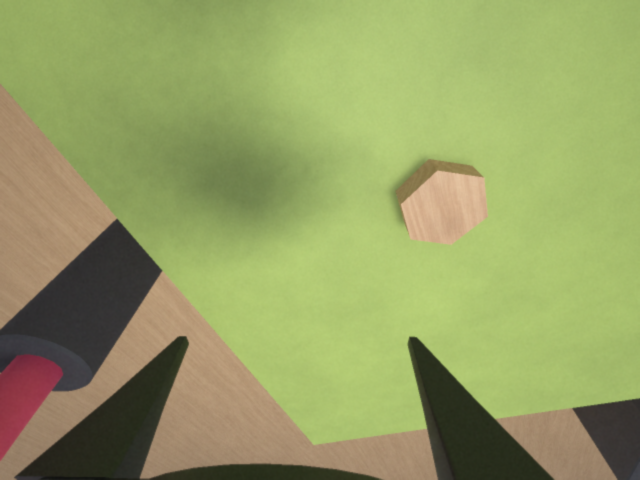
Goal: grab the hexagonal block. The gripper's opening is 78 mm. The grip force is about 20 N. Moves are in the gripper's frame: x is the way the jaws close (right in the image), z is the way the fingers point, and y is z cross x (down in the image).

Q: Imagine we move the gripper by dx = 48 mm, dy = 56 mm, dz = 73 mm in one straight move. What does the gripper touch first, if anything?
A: Nothing

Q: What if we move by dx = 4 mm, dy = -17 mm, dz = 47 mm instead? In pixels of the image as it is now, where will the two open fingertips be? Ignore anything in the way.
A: (223, 228) and (399, 227)

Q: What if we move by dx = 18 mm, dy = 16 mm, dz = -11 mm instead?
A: (238, 393) and (459, 394)

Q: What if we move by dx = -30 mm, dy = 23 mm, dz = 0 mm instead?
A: (128, 375) and (323, 376)

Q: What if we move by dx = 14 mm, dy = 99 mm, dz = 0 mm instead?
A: (262, 454) and (406, 456)
